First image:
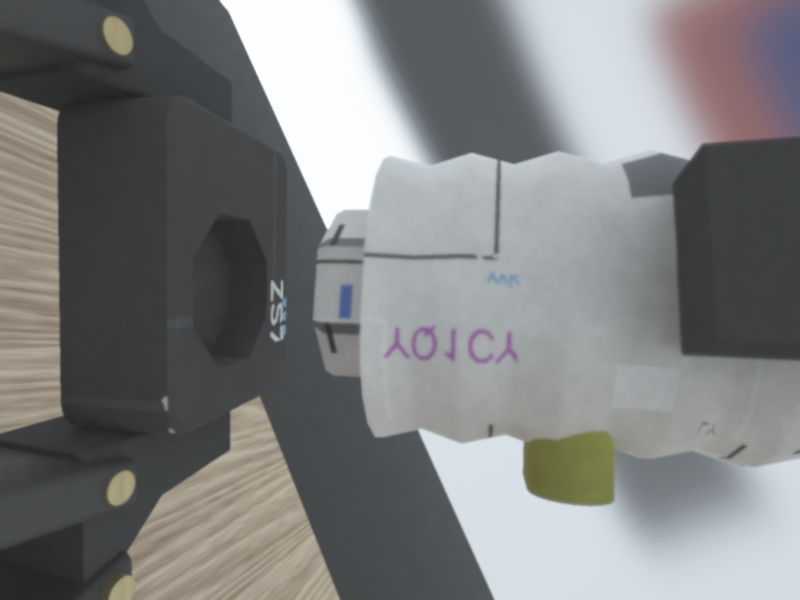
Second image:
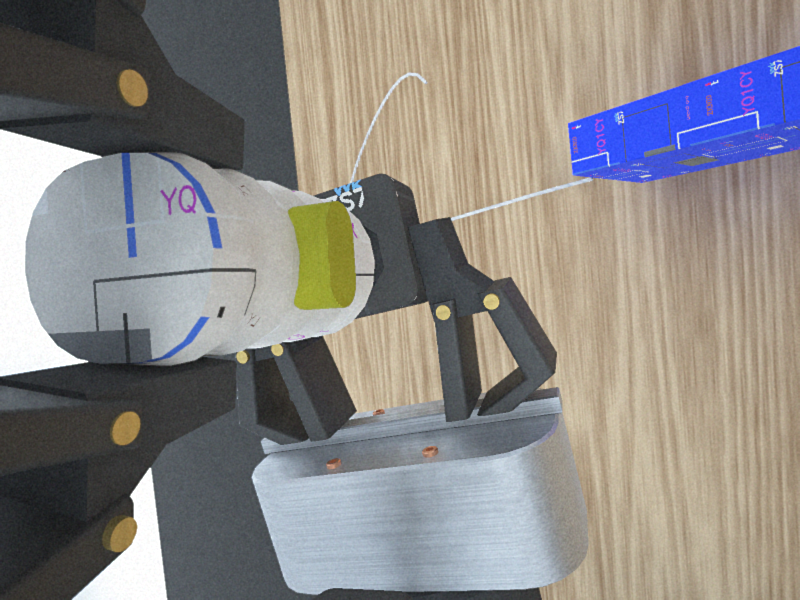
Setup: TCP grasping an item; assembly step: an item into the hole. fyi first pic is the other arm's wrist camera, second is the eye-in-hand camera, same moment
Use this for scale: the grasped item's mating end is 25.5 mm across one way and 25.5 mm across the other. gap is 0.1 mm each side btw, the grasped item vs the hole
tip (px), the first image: [340, 294]
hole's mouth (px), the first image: [235, 290]
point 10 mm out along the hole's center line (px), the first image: [288, 292]
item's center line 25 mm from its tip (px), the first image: [496, 299]
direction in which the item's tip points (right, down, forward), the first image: [-0.98, -0.03, 0.18]
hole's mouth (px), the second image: [343, 261]
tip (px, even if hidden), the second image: [313, 269]
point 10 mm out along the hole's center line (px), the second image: [328, 260]
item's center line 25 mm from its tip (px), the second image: [258, 267]
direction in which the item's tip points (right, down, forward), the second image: [0.35, -0.03, 0.94]
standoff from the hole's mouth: 20.3 mm
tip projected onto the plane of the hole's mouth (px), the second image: [346, 271]
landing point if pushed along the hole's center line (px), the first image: [225, 291]

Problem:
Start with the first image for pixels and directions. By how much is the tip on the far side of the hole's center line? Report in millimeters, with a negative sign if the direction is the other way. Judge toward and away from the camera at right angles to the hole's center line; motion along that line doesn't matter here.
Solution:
-3.2

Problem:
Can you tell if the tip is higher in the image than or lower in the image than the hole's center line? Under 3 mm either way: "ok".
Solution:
ok
